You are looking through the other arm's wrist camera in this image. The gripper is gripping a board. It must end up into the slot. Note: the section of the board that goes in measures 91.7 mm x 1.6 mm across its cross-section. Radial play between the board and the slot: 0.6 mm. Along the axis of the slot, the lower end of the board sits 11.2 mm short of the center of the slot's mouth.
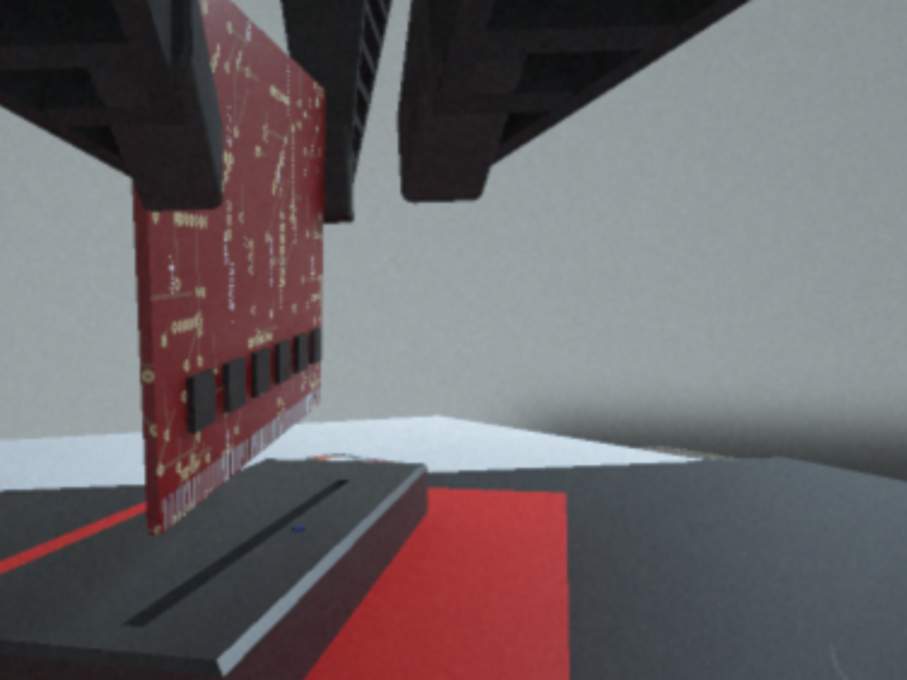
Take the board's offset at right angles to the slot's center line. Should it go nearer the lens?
Yes
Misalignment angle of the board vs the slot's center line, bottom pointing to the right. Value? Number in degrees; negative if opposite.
-2
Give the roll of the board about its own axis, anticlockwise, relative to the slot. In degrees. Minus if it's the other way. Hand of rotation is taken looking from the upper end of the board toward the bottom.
4
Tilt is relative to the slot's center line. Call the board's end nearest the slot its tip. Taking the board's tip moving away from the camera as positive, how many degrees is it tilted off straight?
5°
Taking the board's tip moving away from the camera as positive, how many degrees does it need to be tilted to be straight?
-5°
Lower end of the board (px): (260, 449)
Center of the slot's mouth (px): (273, 528)
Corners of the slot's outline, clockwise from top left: (125, 621), (337, 480), (349, 480), (148, 623)
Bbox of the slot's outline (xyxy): [125, 480, 349, 623]
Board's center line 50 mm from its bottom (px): (259, 116)
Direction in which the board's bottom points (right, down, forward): [-0.02, 0.95, 0.30]
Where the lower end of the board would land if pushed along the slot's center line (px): (262, 516)
